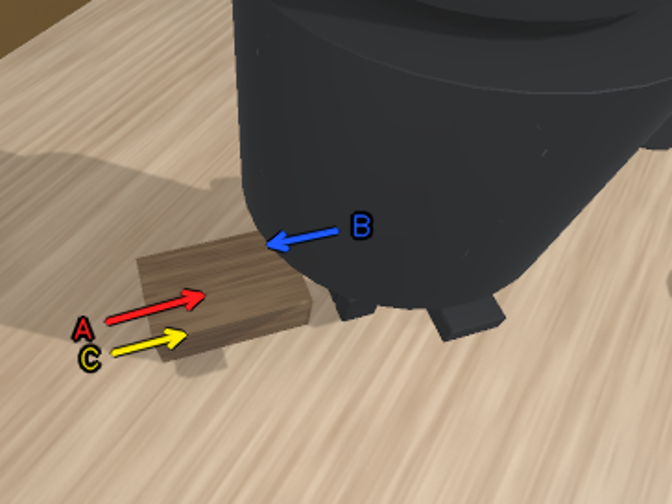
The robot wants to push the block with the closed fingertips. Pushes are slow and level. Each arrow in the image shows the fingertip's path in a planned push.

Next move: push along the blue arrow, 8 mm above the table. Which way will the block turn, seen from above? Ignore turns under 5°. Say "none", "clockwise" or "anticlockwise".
anticlockwise
